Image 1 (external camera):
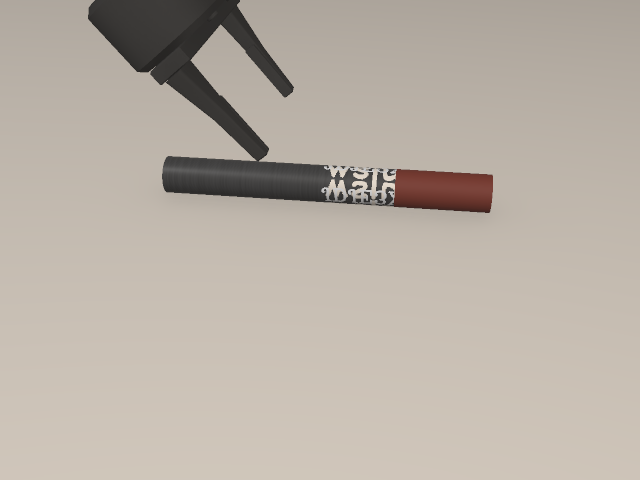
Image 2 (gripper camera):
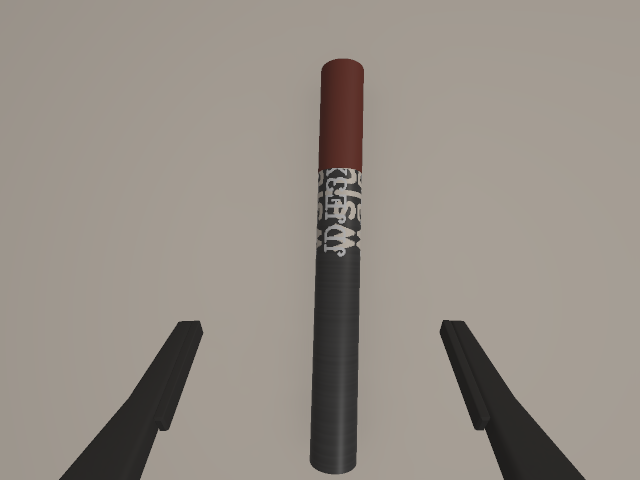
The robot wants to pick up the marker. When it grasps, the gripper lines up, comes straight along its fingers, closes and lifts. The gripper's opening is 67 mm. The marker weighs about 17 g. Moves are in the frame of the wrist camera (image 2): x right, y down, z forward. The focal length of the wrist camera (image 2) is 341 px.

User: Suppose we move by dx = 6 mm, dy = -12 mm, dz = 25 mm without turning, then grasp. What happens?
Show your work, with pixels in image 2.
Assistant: Open fingertips: (242, 273) and (431, 272)
Their height above the table: 10 mm
Way in: clear.
The fingers overlap it by 10 mm from their tips.
Width at the pads: 15 mm
Once gripped, the pads press on it about 5° from head-on.
Weight: about 17 g
Center of mass: (338, 254)
The pads can hold that.
Answer: It's held firmly, and lifts cleanly.
